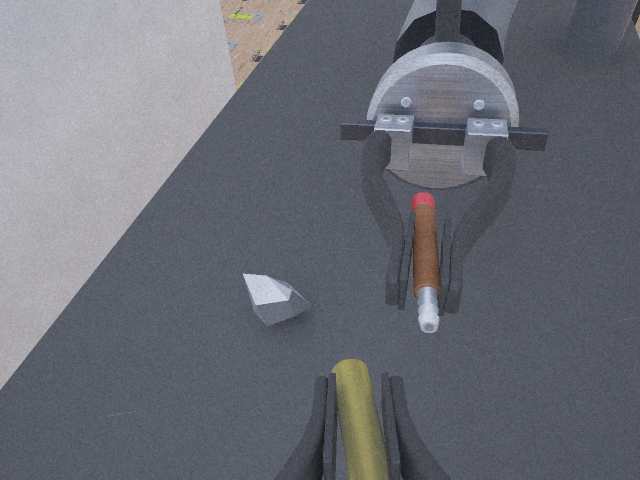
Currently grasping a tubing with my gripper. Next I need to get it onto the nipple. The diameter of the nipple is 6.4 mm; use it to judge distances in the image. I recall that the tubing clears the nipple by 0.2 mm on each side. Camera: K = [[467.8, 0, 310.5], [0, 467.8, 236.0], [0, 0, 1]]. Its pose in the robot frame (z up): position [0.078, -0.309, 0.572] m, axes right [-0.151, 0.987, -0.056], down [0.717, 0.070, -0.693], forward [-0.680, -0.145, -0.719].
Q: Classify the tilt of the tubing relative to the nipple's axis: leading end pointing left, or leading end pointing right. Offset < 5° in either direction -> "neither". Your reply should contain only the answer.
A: Left

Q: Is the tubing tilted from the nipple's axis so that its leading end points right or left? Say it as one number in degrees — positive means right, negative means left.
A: -14.5

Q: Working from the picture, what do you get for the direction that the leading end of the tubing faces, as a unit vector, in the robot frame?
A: [-0.96, -0.25, -0.16]

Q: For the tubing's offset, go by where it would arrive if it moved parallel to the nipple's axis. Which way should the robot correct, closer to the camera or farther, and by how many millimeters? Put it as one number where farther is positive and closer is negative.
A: -21 mm

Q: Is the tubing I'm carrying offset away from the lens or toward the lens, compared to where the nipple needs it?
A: It's offset away from the lens.

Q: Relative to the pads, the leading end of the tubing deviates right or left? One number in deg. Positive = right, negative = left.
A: -8.3

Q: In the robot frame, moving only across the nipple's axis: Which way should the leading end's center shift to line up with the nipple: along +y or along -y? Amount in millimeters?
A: 23 mm +y

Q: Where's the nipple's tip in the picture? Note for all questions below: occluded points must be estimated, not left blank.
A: [429, 327]

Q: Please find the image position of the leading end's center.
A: [349, 369]

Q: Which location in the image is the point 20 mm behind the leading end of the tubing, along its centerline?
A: [360, 425]

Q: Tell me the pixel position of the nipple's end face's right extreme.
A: [437, 328]

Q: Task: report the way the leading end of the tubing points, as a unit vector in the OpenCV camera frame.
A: [-0.09, -0.59, 0.80]

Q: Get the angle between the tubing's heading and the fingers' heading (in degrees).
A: 21.1

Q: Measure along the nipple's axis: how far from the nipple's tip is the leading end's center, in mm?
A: 3 mm

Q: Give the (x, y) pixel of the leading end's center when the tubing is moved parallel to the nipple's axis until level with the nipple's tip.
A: [350, 363]
